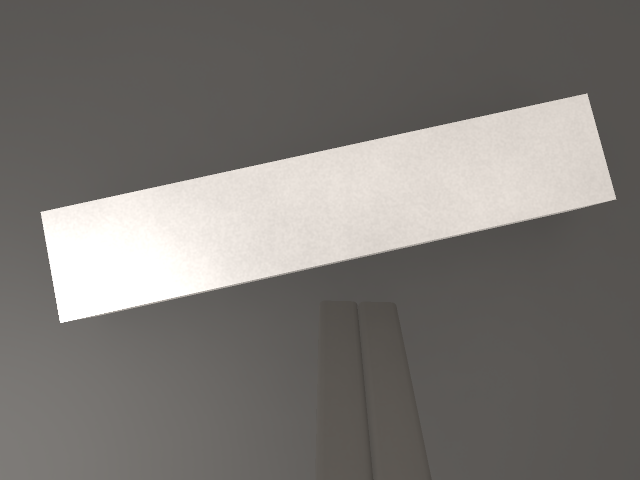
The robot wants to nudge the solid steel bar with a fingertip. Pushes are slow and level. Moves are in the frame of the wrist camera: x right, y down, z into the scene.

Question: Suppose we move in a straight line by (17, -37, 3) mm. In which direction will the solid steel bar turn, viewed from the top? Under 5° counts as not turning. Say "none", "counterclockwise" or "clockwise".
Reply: counterclockwise

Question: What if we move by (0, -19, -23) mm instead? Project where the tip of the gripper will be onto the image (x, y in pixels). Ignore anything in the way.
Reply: (364, 254)

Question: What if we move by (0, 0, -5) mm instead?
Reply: (356, 330)

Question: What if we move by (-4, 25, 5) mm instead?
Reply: (338, 417)
